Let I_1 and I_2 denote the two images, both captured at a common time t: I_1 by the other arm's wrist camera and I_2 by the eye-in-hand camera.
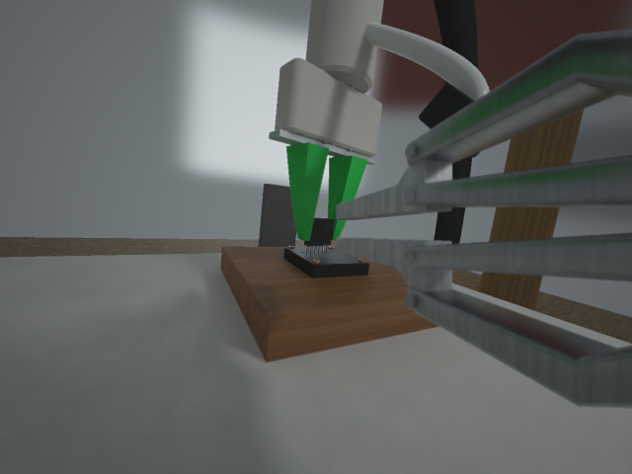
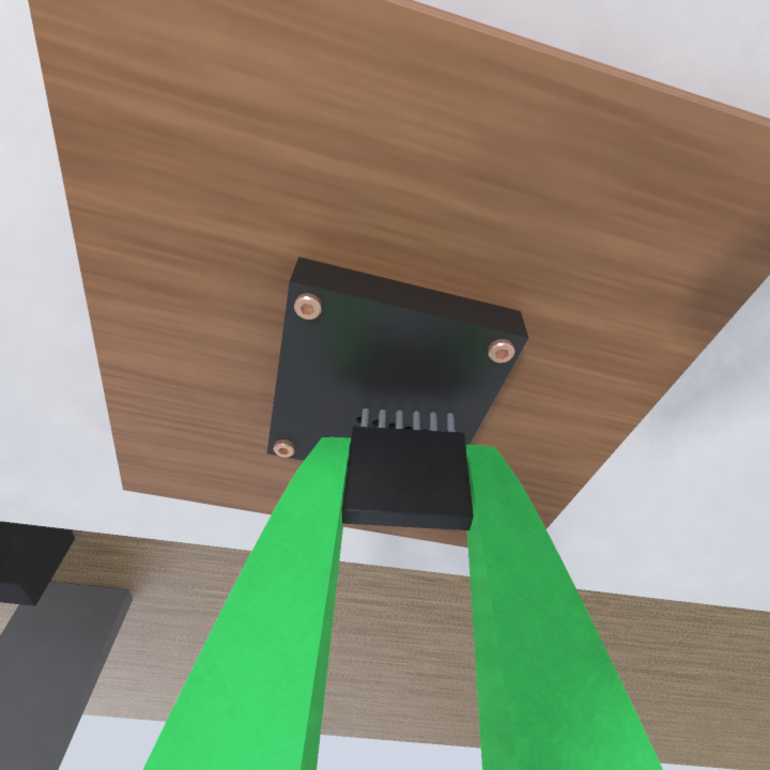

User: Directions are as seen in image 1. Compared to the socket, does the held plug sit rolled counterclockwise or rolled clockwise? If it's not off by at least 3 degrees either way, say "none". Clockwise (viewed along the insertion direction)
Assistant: Counterclockwise
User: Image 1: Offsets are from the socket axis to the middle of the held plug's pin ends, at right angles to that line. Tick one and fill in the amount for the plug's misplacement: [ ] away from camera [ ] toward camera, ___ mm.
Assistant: Toward camera, 6.5 mm
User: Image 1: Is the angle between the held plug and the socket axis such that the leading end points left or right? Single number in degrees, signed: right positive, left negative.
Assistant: -0.8
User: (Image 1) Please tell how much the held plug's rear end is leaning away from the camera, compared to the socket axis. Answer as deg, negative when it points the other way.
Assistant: -0.8
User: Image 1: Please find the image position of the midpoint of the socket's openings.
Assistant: (313, 252)
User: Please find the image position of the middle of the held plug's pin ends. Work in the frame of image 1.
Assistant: (316, 253)
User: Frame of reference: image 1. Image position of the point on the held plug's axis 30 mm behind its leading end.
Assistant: (320, 225)
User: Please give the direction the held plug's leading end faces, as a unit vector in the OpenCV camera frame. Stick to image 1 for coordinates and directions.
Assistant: [-0.12, 0.98, 0.15]
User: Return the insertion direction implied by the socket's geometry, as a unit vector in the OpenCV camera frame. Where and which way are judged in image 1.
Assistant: [-0.11, 0.99, 0.13]
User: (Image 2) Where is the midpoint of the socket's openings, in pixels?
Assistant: (401, 428)
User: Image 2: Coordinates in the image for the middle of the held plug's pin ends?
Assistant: (408, 413)
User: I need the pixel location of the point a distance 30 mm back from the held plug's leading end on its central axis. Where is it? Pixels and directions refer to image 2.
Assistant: (407, 496)
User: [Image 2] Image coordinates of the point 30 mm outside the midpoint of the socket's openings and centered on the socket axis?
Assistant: (398, 512)
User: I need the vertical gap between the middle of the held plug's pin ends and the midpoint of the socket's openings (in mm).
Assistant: 0.2 mm
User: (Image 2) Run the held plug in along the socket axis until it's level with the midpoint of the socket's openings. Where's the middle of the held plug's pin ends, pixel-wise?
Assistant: (408, 412)
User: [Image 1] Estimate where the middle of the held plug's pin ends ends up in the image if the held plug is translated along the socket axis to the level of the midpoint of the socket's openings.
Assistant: (316, 254)
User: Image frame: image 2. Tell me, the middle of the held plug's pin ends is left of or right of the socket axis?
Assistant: Right
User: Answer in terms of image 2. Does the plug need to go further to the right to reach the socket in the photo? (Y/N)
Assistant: N
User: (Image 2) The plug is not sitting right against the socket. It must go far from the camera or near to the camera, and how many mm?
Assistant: Far from the camera, by 7.0 mm.
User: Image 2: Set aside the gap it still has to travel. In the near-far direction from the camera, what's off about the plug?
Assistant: It's too near the camera.
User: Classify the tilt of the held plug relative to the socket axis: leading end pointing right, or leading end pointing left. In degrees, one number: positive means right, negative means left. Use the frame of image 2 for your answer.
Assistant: 0.0
